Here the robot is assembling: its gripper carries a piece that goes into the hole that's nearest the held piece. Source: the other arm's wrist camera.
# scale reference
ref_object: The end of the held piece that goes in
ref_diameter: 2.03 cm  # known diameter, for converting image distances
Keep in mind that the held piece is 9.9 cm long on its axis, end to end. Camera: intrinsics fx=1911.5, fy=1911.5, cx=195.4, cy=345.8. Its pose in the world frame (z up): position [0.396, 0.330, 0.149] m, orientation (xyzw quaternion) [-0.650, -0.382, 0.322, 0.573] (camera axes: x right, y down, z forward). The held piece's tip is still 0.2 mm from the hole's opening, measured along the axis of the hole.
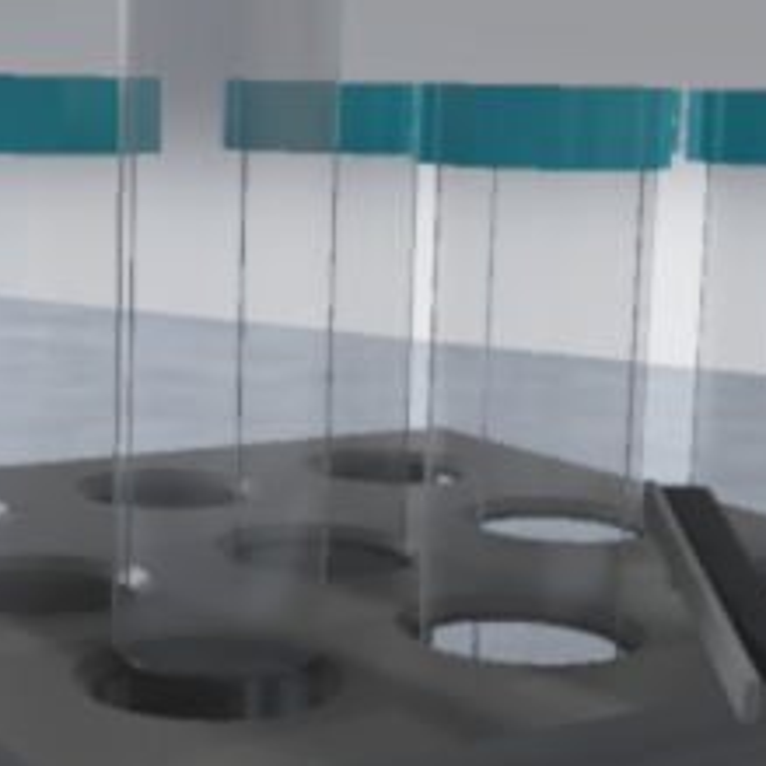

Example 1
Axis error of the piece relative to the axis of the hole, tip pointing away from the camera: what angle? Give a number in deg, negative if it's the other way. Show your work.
If it were straight, the piece would be seen about 73° from end-on
It's seen about 73° from end-on
Its rear end leans 73 - 73 = 0°
=> 0
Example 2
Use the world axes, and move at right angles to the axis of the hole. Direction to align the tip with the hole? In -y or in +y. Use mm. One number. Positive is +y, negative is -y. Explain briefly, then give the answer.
Move right ≈ -0.8 mm, along [0.51, 0.86, 0.00]
Move away from the camera ≈ -7.0 mm, along [-0.86, 0.51, 0.00]
y: -0.8 × 0.86 + -7.0 × 0.51 = -4.3 mm
=> -4.3
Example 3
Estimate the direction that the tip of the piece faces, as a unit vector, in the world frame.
[0.00, 0.00, -1.00]
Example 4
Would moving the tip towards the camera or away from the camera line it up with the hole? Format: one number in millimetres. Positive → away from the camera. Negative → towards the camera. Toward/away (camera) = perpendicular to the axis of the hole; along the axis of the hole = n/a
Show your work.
Tip at (217, 651), hole at (208, 675)
Gap along the axis ≈ 0.2 mm
Pushed straight in, it lands at (217, 653)
Its miss has a component of 22.5 px away from the camera
Scale that way ≈ 3.2 px/mm
Offset = 22.5 / 3.2 = 7.0 mm
=> -7.0
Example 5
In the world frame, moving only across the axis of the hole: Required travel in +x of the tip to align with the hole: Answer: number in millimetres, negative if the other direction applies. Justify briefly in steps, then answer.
Move right ≈ -0.8 mm, along [0.51, 0.86, 0.00]
Move away from the camera ≈ -7.0 mm, along [-0.86, 0.51, 0.00]
x: -0.8 × 0.51 + -7.0 × -0.86 = 5.6 mm
=> 5.6
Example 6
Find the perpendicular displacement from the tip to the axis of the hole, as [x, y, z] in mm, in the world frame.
[5.6, -4.3, 0.0]
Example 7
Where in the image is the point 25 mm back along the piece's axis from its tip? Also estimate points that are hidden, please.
(223, 394)
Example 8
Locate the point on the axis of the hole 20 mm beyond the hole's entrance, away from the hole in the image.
(212, 463)
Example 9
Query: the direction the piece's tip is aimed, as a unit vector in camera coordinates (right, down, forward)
[-0.02, 0.99, 0.14]
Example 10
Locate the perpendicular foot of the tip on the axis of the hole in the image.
(208, 674)
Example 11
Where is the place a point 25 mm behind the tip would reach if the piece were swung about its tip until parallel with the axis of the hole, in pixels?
(223, 394)
